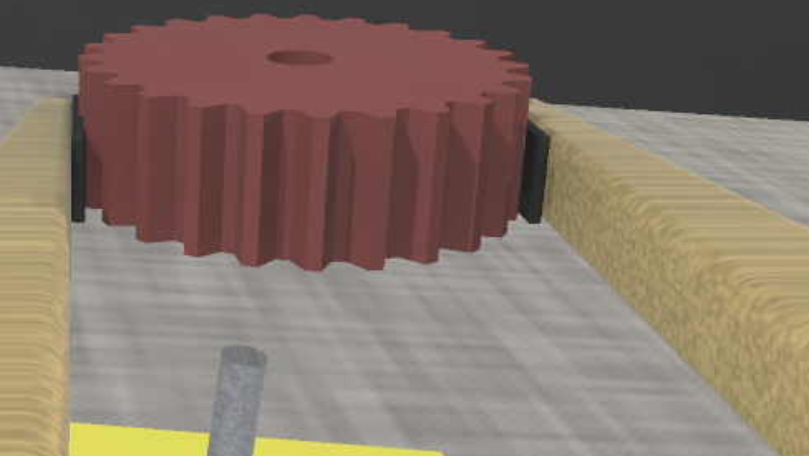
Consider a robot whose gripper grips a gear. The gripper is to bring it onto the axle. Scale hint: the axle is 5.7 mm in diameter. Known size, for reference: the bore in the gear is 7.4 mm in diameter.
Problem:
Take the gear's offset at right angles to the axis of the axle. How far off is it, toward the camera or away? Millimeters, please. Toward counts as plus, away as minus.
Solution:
+5 mm
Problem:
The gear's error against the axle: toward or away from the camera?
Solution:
Toward
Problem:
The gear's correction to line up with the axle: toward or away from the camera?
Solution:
Away
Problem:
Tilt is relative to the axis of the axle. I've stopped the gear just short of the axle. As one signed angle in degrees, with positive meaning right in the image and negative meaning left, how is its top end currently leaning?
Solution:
-5.3°
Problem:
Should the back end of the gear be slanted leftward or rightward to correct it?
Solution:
It should be slanted rightward.
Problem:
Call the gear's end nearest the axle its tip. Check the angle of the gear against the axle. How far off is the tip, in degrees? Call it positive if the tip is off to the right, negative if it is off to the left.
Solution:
+5.3°
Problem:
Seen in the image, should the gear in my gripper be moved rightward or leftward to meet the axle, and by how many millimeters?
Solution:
Leftward, 3 mm
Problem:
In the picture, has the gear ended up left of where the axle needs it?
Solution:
No
